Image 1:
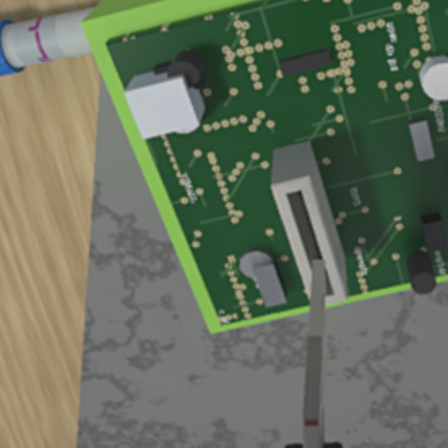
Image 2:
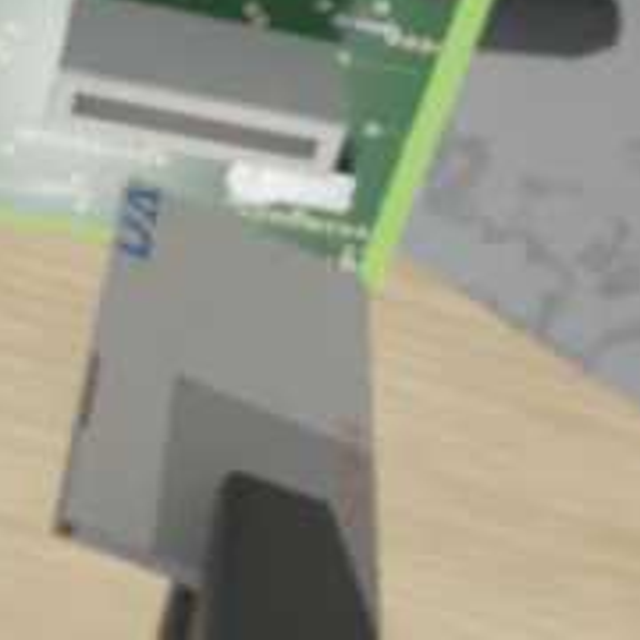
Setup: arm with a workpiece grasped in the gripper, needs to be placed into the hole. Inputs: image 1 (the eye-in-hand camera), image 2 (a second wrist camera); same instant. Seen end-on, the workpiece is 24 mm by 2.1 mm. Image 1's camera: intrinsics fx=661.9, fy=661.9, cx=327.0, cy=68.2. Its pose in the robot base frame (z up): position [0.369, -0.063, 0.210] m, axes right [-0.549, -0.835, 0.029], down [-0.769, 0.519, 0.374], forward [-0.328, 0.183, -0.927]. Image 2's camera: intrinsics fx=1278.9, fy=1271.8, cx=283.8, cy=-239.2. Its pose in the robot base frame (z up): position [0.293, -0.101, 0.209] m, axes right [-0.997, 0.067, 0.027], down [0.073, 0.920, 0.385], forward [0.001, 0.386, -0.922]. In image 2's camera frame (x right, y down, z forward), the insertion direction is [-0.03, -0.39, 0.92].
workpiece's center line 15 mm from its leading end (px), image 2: (236, 374)
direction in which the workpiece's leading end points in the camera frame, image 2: [0.03, -0.41, 0.91]
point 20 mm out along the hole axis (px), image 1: (311, 323)
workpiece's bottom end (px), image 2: (246, 234)
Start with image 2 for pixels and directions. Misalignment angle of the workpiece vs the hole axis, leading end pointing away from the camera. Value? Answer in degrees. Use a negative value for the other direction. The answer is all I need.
-1.4
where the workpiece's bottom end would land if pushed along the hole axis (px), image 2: (246, 136)
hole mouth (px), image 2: (196, 127)
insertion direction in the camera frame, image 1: [-0.03, -0.37, 0.93]
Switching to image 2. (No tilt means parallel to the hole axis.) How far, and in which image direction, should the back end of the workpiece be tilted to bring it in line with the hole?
3.2° to the right
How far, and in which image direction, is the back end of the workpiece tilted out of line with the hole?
3.2° to the left
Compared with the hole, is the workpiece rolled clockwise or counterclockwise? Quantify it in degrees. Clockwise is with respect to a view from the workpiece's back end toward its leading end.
14.1 degrees clockwise
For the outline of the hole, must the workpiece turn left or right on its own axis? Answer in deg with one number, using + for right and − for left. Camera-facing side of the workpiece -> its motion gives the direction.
-14.1
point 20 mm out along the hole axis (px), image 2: (187, 280)
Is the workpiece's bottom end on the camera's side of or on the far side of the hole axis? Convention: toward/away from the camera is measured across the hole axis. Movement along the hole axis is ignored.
far side
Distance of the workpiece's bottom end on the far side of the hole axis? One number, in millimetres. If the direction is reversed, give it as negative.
1
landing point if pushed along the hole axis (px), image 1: (318, 267)
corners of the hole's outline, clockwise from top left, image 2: (74, 90), (321, 139), (313, 162), (68, 114)
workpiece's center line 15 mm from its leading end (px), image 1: (316, 385)
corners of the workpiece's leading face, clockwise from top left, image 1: (312, 259), (325, 259), (326, 371), (314, 371)
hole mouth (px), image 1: (311, 246)
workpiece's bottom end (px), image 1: (319, 317)
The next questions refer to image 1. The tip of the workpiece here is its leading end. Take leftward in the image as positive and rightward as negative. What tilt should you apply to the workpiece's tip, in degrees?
2.7°
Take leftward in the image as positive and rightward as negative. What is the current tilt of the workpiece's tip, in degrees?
-2.7°
